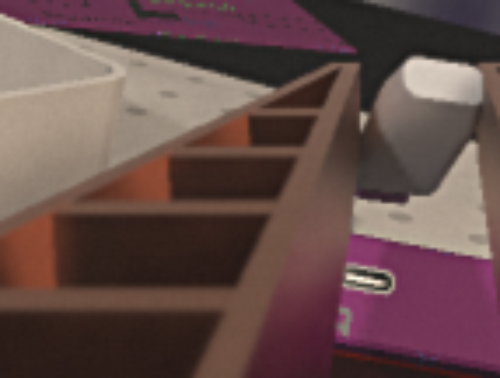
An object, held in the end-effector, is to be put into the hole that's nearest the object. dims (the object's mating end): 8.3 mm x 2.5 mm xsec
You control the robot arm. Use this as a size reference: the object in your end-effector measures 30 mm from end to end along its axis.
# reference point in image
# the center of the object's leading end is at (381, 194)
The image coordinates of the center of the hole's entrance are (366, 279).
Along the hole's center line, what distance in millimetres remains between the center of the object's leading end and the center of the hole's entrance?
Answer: Unclear when looking along the axis: roughly 17 to 34 mm. A look from the side would settle it.
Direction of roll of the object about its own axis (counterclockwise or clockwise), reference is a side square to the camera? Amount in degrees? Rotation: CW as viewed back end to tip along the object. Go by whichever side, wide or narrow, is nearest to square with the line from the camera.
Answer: 26° counterclockwise
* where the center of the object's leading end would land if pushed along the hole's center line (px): (360, 243)
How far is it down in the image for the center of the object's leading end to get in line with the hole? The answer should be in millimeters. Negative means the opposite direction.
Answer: 6
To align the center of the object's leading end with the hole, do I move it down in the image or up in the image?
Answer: down
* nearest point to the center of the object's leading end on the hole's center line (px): (388, 235)
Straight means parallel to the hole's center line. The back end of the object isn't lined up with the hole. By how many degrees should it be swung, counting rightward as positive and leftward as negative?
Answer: -8°
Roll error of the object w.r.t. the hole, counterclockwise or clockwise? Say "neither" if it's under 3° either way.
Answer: counterclockwise
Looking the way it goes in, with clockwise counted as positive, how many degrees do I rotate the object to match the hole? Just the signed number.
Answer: +7
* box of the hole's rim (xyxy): [340, 267, 392, 291]
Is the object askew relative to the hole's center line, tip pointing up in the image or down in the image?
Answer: down
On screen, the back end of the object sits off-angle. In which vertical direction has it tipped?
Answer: Up
